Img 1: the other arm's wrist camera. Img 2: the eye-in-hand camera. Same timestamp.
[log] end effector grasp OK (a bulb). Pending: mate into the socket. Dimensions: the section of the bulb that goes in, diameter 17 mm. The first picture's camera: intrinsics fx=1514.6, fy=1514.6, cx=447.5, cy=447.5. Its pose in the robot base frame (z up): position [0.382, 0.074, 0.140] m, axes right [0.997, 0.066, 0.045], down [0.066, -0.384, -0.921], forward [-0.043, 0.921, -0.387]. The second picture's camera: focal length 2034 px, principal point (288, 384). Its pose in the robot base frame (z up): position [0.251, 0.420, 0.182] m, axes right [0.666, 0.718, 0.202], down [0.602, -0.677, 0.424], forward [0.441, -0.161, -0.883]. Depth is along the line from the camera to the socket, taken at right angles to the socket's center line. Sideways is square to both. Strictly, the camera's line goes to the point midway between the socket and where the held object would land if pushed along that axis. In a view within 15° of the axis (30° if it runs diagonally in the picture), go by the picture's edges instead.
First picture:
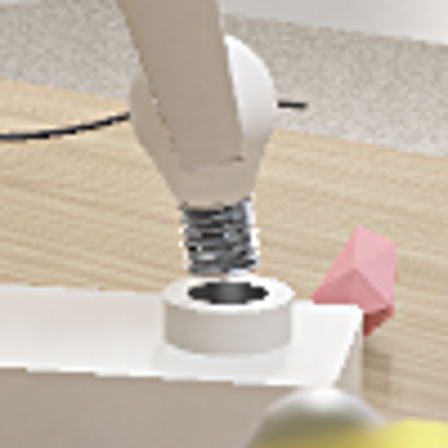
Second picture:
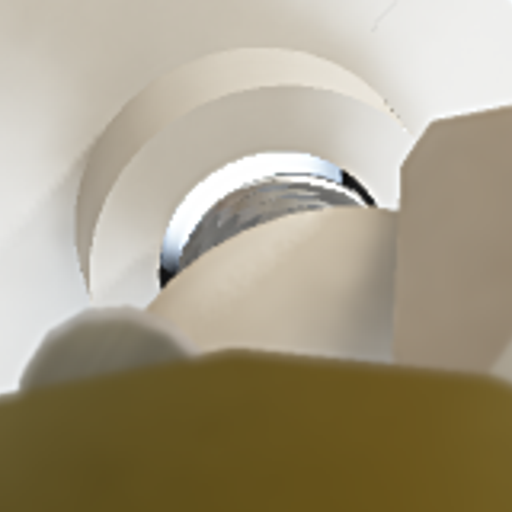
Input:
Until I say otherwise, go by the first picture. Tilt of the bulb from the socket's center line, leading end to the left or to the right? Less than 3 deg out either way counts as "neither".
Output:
right
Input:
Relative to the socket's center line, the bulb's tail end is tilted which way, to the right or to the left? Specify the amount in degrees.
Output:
left, 6 deg
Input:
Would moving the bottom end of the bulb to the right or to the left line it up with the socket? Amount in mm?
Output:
right, 1.0 mm
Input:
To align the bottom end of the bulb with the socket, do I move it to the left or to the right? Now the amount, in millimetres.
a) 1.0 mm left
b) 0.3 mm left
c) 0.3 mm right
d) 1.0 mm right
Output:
d
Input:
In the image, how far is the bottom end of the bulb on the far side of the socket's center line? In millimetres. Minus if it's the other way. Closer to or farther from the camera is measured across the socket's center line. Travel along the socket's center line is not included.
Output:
0.9
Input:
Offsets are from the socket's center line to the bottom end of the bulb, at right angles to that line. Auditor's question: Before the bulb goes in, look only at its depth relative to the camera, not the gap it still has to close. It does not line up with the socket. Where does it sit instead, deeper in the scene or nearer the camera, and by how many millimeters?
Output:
Deeper in the scene, 0.9 mm
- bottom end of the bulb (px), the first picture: (223, 269)
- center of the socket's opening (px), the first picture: (228, 292)
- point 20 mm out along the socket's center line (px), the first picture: (227, 205)
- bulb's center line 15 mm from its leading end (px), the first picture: (215, 204)
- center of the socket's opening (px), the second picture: (275, 265)
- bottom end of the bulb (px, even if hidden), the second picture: (285, 275)
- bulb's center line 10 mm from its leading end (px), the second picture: (301, 321)
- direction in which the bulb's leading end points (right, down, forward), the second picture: [-0.11, -0.37, 0.92]
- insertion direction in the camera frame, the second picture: [-0.20, -0.42, 0.88]
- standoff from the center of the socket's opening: 5.2 mm
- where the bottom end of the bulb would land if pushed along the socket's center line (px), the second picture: (272, 250)
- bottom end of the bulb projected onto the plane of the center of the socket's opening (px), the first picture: (223, 291)
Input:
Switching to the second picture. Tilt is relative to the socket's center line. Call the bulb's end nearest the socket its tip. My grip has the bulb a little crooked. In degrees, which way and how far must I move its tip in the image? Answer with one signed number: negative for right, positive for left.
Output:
3°
